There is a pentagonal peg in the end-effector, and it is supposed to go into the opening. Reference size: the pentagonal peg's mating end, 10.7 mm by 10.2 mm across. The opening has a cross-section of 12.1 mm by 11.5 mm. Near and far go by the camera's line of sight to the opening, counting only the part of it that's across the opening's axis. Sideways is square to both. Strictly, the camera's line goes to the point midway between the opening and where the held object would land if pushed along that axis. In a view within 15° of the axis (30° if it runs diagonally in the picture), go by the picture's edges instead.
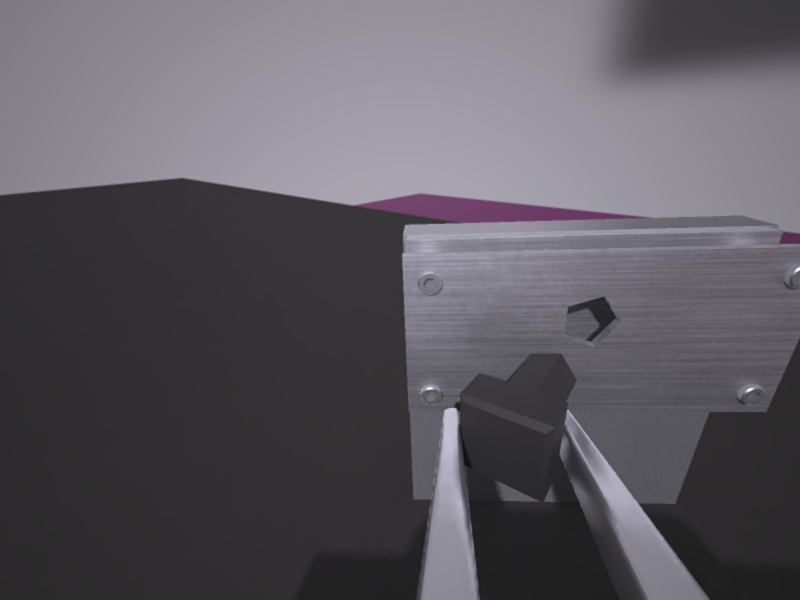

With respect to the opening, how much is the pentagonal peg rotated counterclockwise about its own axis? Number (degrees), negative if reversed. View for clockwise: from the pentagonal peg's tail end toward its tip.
0

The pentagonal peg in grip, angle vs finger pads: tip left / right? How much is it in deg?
right, 33°

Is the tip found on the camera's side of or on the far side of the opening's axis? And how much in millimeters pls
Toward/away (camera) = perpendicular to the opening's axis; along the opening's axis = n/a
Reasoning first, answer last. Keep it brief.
Tip at (550, 371), opening at (590, 322)
Gap along the axis ≈ 2.4 mm
Pushed straight in, it lands at (547, 365)
Its miss has a component of 16.8 px away from the camera
Scale that way ≈ 3.89 px/mm
Offset = 16.8 / 3.89 = 4.3 mm
Final answer: far side, 4.3 mm

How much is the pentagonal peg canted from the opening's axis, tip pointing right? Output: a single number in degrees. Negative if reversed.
26

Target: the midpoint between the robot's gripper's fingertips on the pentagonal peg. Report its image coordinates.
(503, 418)

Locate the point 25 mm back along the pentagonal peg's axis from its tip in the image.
(506, 439)

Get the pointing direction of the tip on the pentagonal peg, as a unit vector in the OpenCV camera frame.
[0.58, -0.36, 0.73]
